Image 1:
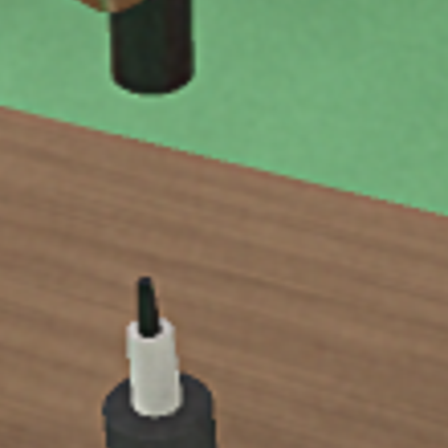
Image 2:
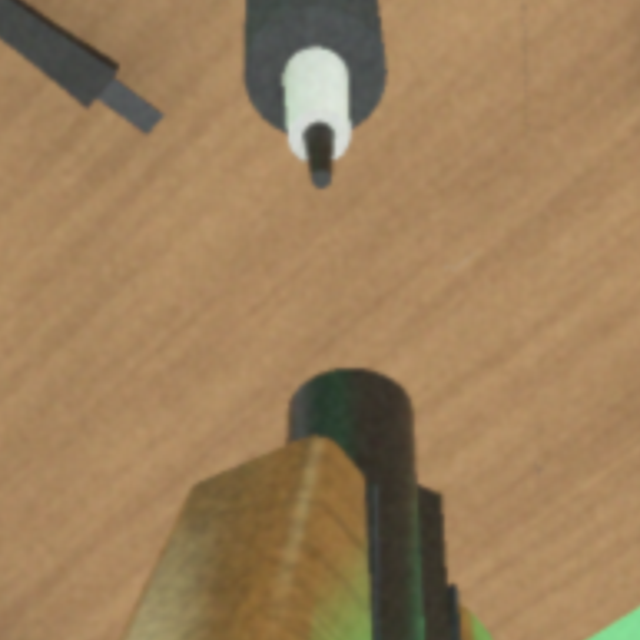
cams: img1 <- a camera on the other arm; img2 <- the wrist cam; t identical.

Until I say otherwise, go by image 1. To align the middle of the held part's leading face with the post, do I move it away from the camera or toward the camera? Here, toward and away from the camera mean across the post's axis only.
Toward
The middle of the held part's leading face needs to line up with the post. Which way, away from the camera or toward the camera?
Toward
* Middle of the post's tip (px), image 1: [144, 281]
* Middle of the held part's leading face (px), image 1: [153, 74]
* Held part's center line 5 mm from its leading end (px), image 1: [151, 38]
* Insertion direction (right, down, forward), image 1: [0.06, 0.81, 0.58]
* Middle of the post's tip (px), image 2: [321, 179]
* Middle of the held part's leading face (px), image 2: [350, 412]
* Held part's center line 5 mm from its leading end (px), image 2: [350, 457]
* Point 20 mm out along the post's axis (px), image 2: [328, 312]
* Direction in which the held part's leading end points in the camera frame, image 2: [0.00, -0.73, 0.69]
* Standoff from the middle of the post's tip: 28 mm
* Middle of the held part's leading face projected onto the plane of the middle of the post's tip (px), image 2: [337, 216]
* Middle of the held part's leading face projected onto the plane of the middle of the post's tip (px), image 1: [172, 268]
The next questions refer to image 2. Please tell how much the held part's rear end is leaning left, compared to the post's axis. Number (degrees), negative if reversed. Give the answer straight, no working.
3
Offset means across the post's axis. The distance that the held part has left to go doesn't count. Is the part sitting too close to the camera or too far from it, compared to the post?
Too far
